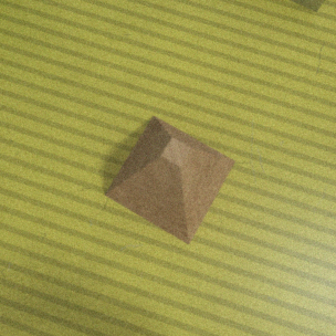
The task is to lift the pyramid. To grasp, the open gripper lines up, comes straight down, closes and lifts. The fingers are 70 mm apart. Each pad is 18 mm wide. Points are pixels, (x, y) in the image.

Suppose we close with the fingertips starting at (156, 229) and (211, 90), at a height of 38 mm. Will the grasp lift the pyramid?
Yes.
